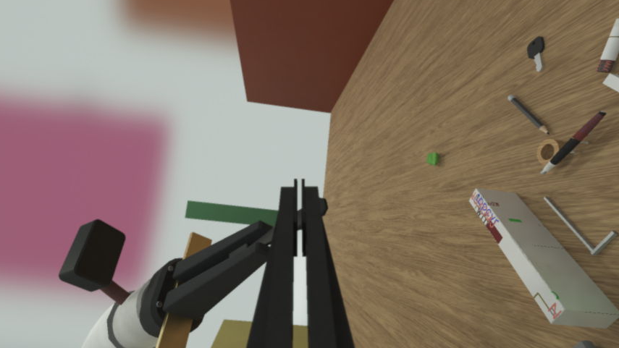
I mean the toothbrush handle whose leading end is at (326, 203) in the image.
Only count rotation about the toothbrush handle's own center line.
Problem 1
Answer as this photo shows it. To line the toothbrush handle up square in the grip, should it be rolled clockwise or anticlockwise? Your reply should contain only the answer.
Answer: Clockwise
